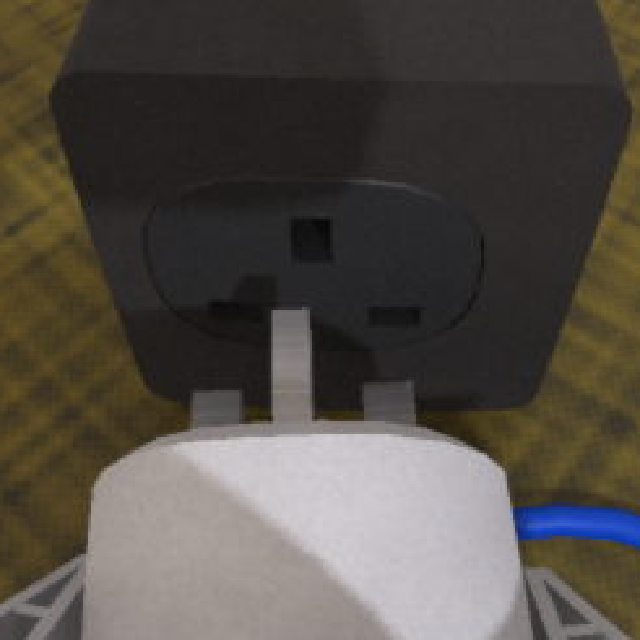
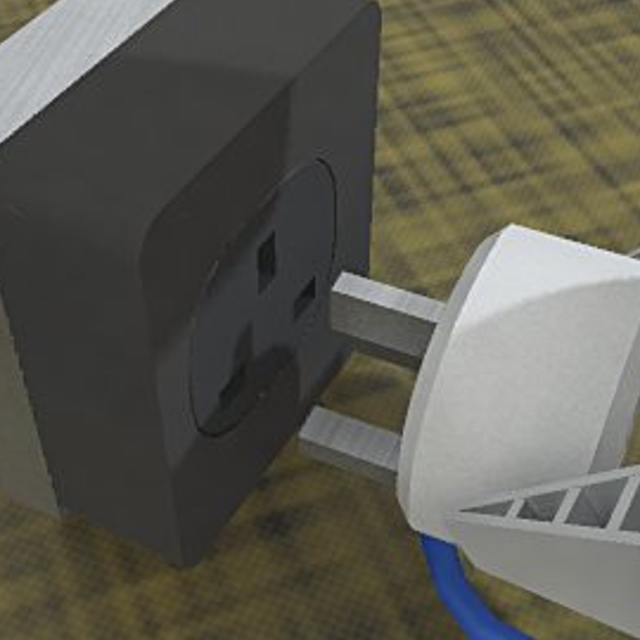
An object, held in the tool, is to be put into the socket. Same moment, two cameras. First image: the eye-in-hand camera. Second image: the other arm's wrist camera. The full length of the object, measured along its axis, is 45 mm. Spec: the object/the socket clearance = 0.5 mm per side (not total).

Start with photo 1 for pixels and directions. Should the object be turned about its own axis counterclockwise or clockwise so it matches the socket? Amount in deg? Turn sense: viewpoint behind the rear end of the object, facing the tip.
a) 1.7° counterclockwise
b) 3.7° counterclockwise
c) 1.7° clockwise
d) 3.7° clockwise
c
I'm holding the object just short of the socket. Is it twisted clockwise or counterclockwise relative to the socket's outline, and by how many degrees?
Counterclockwise, 1.7 degrees.
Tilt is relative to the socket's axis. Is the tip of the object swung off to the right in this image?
No.
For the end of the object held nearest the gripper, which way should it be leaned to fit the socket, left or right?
left
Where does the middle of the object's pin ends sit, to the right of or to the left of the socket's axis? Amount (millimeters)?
1.4 mm left
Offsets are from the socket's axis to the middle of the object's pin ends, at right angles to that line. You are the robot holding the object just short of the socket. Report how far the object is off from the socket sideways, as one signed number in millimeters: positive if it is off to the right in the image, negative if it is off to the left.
-1.4 mm
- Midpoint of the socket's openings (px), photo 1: [313, 275]
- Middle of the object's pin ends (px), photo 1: [297, 356]
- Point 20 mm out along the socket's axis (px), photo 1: [305, 412]
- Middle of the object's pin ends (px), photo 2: [333, 334]
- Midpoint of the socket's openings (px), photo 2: [268, 299]
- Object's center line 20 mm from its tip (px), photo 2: [461, 376]
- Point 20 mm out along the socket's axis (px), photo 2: [385, 345]
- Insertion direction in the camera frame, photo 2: [-0.87, -0.36, 0.33]
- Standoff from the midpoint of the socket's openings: 12.1 mm
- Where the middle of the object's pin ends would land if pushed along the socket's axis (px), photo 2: [263, 307]
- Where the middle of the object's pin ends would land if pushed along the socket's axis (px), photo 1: [302, 277]
